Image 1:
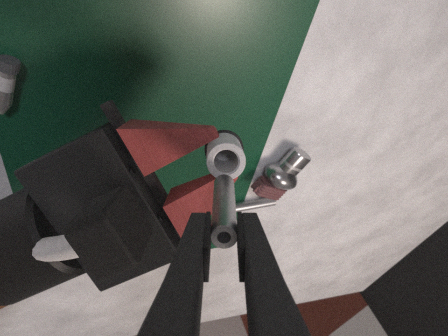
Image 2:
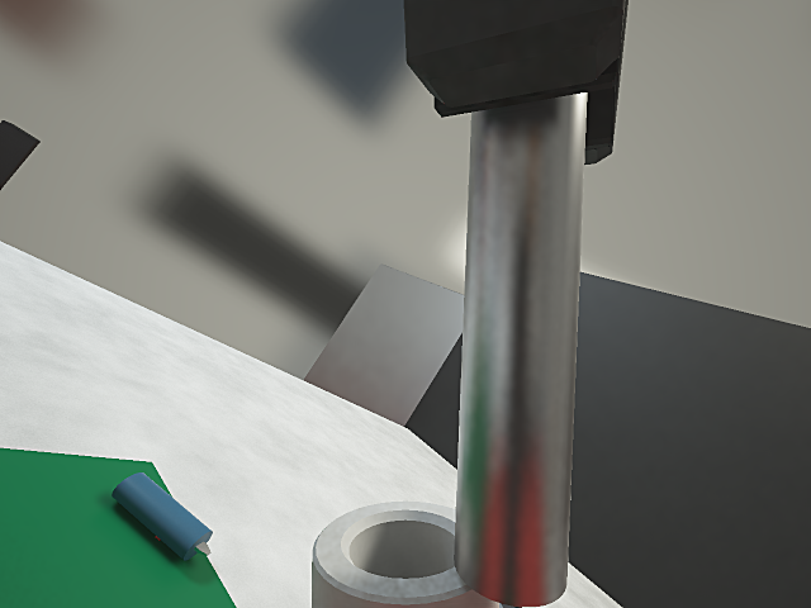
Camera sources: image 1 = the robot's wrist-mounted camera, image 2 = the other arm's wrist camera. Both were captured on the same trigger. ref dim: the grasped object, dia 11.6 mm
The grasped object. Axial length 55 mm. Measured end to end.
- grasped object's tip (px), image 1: x=223, y=183
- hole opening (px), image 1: x=226, y=162
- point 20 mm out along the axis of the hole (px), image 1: x=228, y=173
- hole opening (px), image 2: x=405, y=538
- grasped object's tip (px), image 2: x=508, y=566
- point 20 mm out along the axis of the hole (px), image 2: x=405, y=374
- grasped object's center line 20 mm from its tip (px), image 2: x=516, y=378
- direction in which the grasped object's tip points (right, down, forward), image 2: [-0.04, 1.00, 0.01]
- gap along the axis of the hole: 0.6 mm
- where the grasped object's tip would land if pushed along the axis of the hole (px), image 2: x=508, y=571
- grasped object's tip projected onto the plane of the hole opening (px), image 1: x=223, y=183

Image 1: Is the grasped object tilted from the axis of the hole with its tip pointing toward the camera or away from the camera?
toward

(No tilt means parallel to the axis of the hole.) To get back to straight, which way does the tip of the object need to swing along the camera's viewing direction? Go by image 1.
Away from the camera

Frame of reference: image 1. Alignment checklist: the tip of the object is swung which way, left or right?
right

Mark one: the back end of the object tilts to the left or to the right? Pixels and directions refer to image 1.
left

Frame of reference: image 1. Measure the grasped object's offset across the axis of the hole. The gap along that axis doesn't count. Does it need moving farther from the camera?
No.

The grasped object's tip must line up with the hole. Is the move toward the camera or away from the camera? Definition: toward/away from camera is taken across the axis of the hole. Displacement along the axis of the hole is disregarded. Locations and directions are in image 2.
away

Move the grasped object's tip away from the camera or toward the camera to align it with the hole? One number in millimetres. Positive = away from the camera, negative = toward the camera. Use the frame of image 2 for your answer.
5.4
